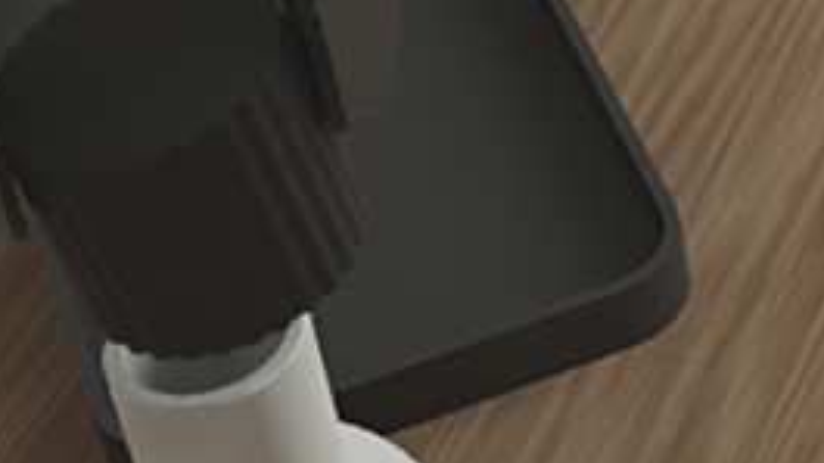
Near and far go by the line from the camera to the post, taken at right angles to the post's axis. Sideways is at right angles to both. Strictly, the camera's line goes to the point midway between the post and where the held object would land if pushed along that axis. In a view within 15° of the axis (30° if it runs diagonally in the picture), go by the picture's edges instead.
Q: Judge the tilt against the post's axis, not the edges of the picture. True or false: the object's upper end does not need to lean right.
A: false
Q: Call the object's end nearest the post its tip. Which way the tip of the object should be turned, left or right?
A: It should be turned to the left.
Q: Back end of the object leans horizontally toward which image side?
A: Left
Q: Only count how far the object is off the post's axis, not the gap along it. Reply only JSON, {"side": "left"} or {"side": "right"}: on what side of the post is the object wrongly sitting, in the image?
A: {"side": "right"}
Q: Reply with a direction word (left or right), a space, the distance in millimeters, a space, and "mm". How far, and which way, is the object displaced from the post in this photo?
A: right 4 mm
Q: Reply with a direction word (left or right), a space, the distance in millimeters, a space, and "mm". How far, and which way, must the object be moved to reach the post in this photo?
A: left 4 mm
